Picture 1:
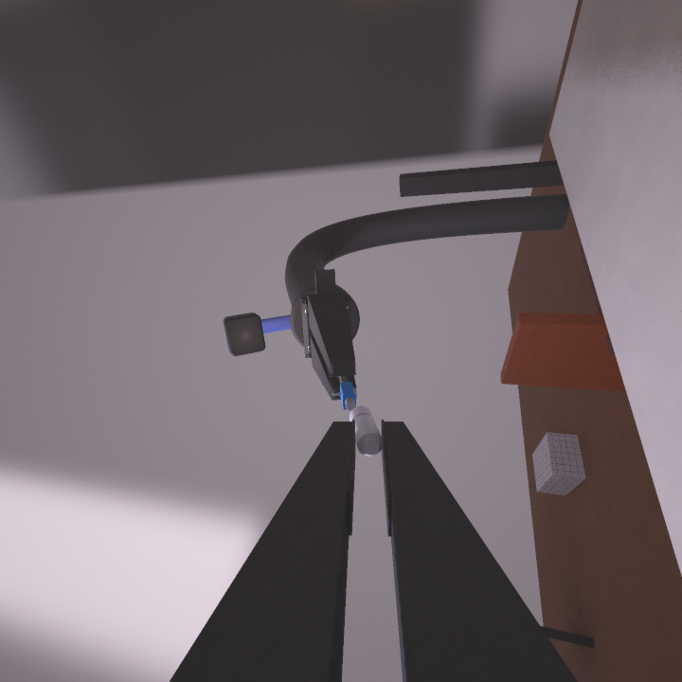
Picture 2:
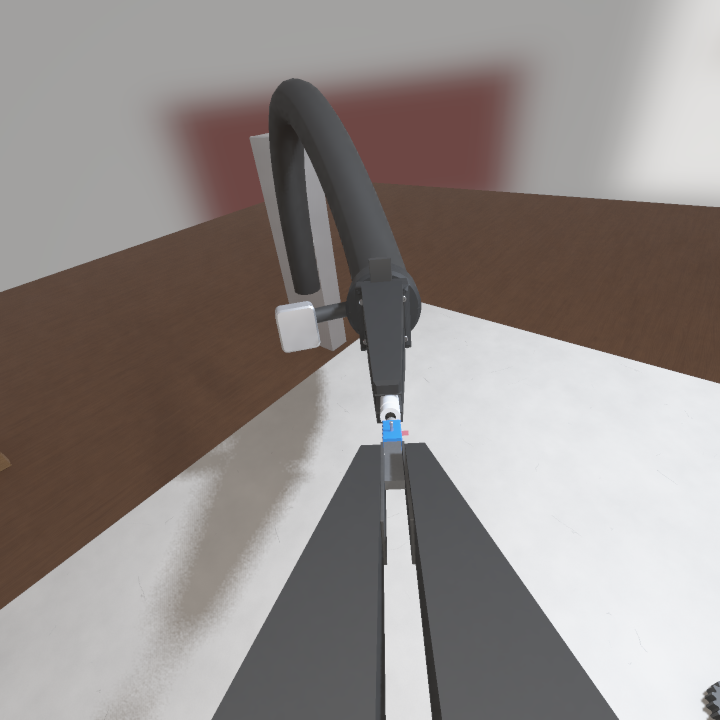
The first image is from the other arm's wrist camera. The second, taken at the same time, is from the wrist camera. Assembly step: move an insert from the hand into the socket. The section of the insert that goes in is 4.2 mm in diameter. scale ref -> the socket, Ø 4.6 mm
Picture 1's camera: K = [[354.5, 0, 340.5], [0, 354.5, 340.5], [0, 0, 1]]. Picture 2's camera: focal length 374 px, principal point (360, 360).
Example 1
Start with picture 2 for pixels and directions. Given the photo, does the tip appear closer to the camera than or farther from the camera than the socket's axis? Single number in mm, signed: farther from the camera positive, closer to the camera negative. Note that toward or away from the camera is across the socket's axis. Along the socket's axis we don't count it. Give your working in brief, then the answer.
Picture 2: tip at (391, 421), socket at (390, 417)
Picture 1: tip at (350, 406), socket at (360, 416)
Let g be the gap along the axis, d the offset away from picture 2's camera, and s the offset to the right in picture 2
s ≈ 0.3 mm
In picture 2 it looks 1.8 mm out along the axis: 0.41 g + 0.91 d = 1.8
In picture 1 it looks 5.4 mm out along the axis: 0.47 g - 0.23 d - 0.85 s = 5.4
Solving: g = 10.7 mm, d = -2.8 mm
So: -2.8

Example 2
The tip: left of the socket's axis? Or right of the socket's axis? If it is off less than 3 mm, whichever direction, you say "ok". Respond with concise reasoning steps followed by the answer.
Tip at (391, 421), socket at (390, 417)
Gap along the axis ≈ 10.5 mm
Pushed straight in, it lands at (390, 411)
Its miss has a component of 0.7 px right
Scale that way ≈ 2.19 px/mm
Offset = 0.7 / 2.19 = 0.3 mm
So: ok
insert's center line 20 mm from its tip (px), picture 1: (345, 389)
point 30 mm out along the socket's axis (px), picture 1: (351, 388)
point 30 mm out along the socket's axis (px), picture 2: (392, 449)
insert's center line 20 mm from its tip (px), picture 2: (392, 444)
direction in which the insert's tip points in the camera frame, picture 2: [0.06, -0.27, 0.96]
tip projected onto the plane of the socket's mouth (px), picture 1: (354, 417)
